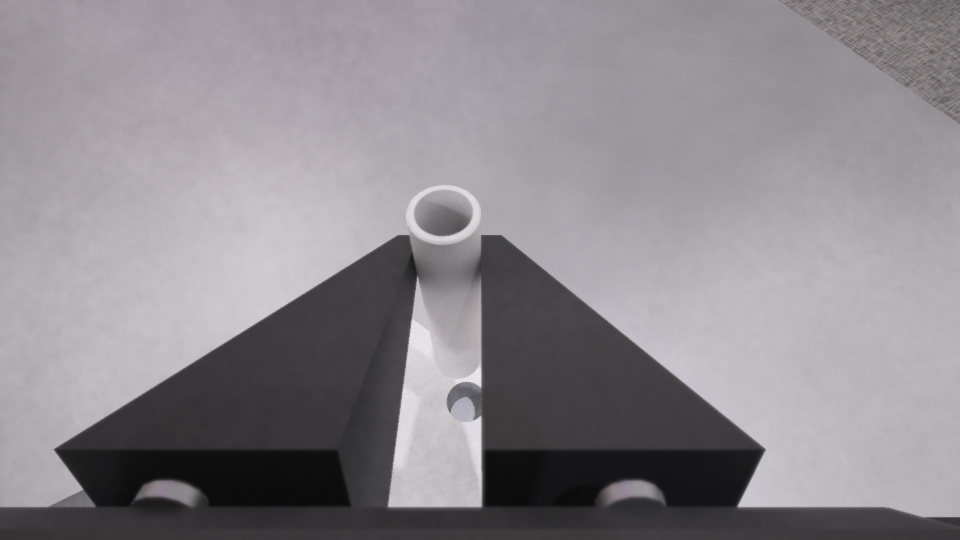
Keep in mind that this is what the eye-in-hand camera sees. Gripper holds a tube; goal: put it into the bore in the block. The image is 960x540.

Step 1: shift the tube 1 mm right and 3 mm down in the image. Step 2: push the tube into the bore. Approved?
No. Swing the tube's rear end 5° down in the image, pivoting on its bottom. Then make that move, and guide it straight in.
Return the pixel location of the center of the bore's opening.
[466, 401]
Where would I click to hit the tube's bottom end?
[458, 357]
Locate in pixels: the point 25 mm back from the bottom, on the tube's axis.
[453, 314]
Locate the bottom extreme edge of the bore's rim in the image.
[466, 422]
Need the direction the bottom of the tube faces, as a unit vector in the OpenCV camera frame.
[0.00, 0.53, 0.85]
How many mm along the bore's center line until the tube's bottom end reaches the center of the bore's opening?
Hard to tell from nearly end-on: roughly 33 to 52 mm. A side view would help.
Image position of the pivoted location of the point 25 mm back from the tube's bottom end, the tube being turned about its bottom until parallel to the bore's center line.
[453, 324]
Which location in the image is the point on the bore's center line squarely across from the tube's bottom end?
[462, 366]
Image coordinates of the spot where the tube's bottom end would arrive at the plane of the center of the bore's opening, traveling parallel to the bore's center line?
[463, 394]
